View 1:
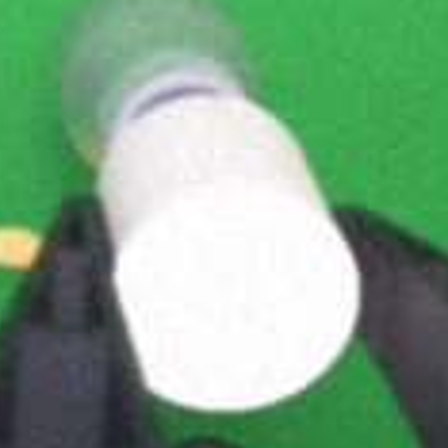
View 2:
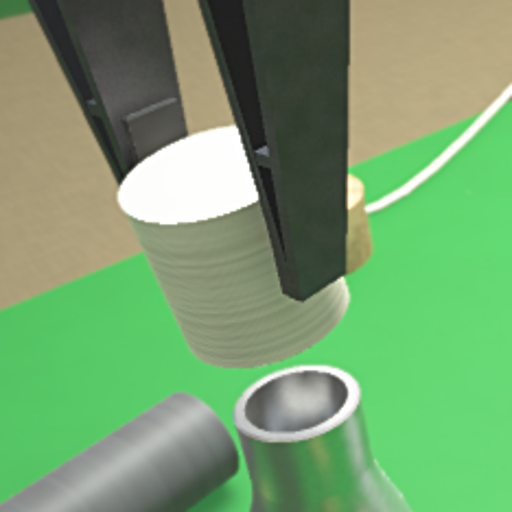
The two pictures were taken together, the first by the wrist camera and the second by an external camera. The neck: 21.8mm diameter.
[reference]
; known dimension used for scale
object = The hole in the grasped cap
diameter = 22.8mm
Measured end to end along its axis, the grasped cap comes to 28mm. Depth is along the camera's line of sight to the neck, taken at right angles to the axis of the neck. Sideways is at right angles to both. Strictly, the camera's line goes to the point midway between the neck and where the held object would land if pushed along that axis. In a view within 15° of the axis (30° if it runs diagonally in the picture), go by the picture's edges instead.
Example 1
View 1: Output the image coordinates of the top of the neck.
[186, 148]

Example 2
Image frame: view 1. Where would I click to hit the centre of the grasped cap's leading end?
[201, 195]

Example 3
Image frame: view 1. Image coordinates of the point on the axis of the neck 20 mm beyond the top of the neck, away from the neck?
[207, 189]

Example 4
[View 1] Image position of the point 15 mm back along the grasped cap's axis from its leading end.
[216, 248]

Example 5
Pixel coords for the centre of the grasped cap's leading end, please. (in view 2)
[268, 315]

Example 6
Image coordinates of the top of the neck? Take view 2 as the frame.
[296, 400]

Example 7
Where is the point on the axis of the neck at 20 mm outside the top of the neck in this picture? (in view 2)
[274, 305]

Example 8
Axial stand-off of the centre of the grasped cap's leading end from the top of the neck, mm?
19 mm

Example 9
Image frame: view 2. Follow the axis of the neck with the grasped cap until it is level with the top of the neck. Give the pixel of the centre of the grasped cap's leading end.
[290, 403]

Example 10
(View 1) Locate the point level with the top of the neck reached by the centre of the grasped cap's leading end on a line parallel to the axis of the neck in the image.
[182, 156]

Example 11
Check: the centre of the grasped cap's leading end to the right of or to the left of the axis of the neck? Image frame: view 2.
left

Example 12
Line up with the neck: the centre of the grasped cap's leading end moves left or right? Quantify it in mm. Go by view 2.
1 mm right

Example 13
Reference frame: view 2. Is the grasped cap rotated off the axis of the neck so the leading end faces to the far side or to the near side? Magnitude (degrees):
4° to the far side

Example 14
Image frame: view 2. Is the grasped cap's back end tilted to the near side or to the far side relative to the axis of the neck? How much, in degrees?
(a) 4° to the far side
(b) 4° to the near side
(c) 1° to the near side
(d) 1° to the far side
b

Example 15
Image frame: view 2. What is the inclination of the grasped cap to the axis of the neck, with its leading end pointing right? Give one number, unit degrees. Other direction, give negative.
+7

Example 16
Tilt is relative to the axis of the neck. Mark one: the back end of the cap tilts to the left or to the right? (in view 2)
left
